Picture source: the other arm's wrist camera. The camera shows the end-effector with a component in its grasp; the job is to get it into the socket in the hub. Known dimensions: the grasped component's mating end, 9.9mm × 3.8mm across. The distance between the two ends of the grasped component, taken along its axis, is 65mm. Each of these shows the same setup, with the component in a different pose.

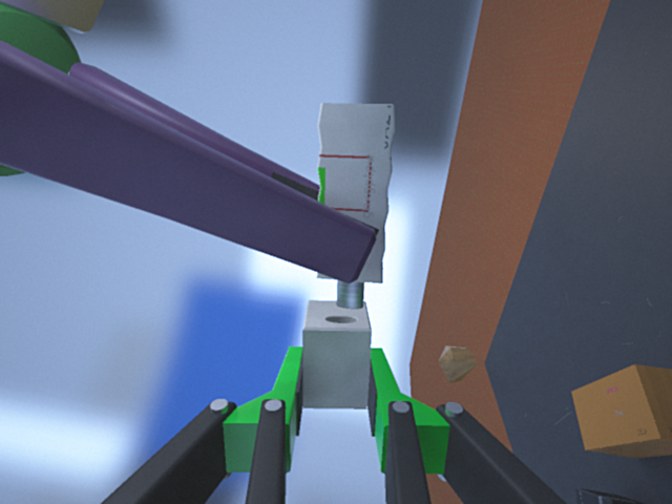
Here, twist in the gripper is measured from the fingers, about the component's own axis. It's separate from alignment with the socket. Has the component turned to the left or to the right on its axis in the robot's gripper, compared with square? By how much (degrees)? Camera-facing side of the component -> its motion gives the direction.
1.0° left

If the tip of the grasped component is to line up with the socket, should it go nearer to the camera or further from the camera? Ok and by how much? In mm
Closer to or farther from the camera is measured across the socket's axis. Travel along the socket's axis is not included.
2.3 mm nearer

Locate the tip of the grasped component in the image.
(349, 306)

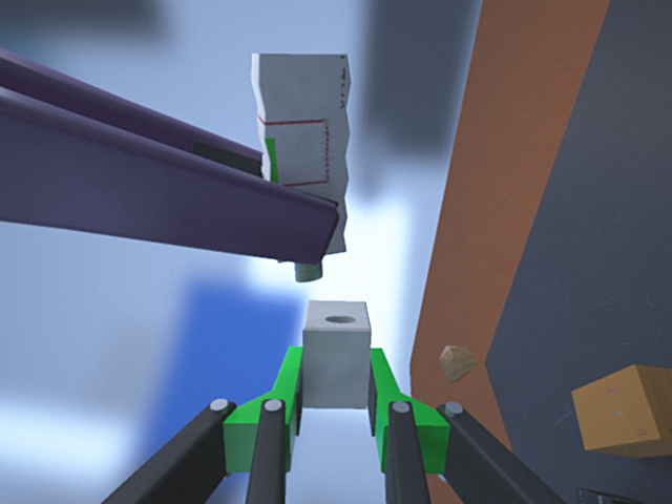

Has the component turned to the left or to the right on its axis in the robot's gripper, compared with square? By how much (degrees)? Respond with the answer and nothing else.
7.2° right

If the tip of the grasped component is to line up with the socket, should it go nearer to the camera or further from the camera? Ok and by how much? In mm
0.4 mm nearer

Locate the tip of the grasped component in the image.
(309, 279)

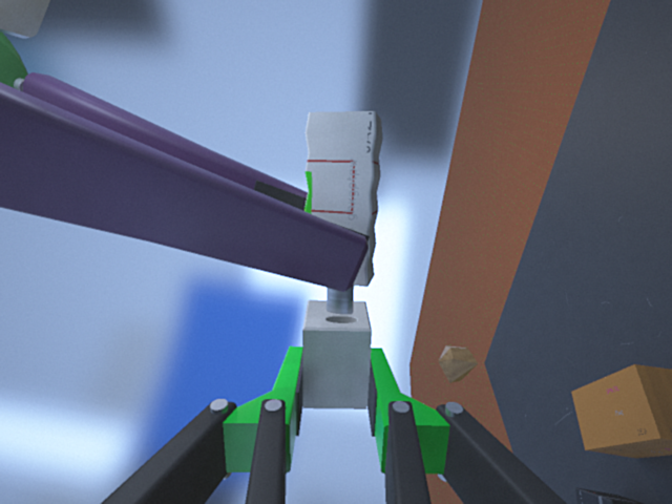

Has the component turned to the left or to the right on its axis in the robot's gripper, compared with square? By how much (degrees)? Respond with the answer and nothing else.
15.7° left

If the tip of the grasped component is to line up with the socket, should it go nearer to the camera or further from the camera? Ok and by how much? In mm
1.5 mm nearer

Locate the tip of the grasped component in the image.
(339, 312)

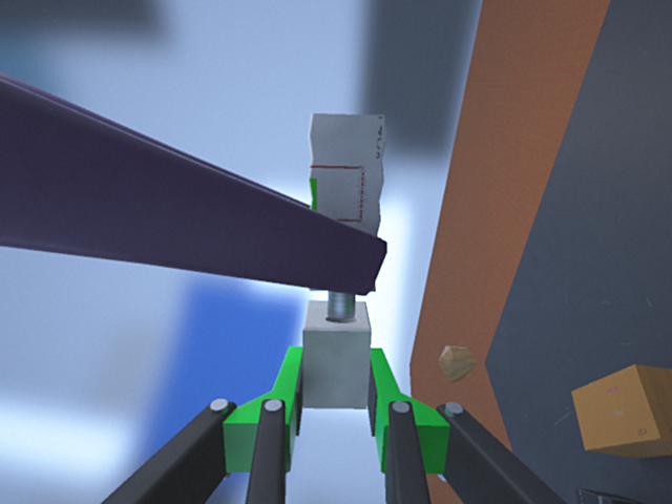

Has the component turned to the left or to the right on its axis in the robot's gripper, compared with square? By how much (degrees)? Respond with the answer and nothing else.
22.6° left

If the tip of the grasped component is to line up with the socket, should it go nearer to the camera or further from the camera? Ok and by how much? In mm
0.1 mm nearer

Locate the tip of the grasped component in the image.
(341, 316)

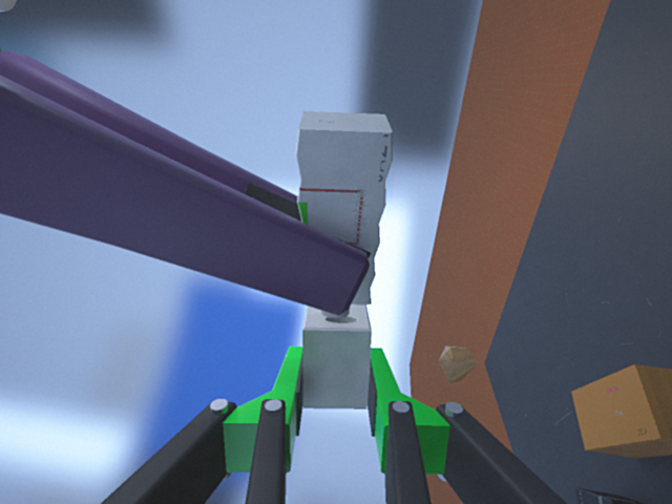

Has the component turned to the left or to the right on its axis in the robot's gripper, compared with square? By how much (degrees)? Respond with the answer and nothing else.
0.1° right

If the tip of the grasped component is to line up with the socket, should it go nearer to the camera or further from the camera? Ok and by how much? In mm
0.2 mm further

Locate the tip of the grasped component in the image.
(335, 314)

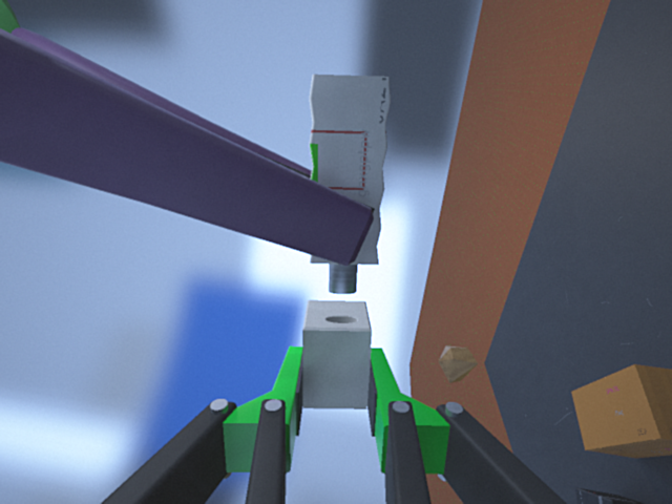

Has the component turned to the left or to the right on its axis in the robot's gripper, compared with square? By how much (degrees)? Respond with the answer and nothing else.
0.0°

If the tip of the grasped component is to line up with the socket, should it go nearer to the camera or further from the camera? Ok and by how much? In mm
0.0 mm

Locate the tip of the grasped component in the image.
(342, 292)
